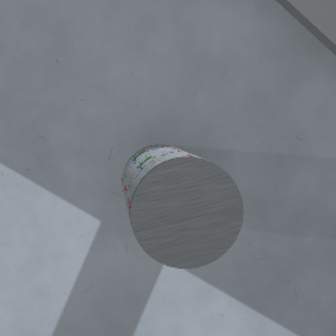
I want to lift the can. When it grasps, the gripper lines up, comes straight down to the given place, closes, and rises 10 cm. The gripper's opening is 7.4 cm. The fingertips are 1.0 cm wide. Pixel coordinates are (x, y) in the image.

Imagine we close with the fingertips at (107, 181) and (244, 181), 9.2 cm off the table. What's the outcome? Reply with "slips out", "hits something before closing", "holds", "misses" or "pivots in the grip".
holds
